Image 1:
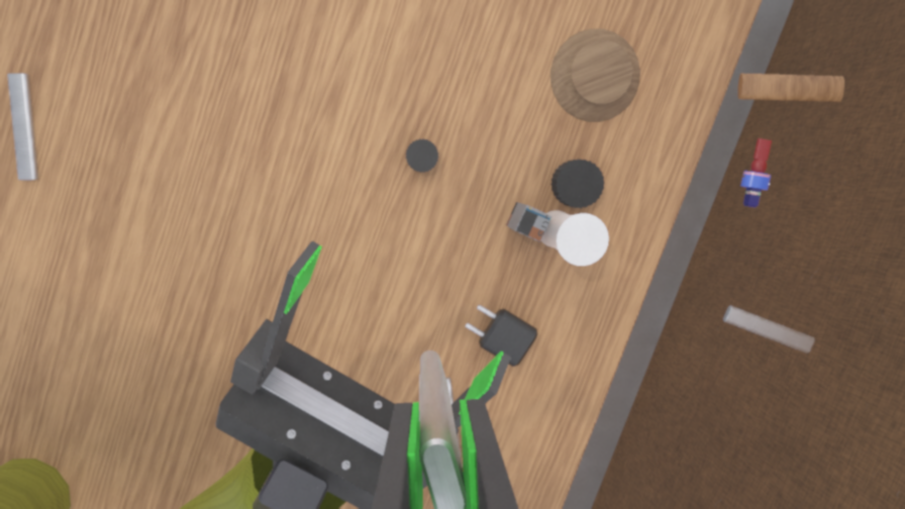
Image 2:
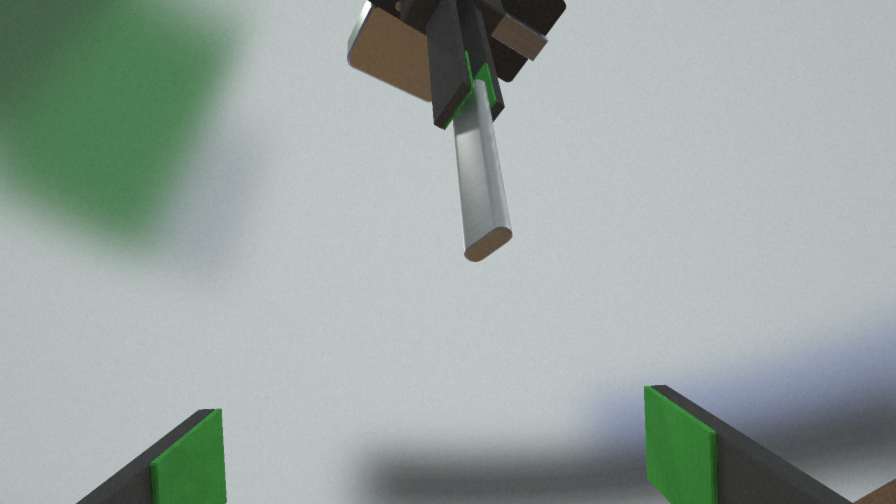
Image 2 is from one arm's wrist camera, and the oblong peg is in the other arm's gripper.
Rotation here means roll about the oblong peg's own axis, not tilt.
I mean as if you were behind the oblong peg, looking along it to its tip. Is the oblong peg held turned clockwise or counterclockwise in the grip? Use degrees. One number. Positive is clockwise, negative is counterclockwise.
-14
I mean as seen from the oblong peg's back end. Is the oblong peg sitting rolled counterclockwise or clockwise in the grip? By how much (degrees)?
counterclockwise, 14 degrees
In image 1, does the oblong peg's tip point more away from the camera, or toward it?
away
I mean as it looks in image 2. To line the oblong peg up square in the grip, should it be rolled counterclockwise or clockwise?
counterclockwise
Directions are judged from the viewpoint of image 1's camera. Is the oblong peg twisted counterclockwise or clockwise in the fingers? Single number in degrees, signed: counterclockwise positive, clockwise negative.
14
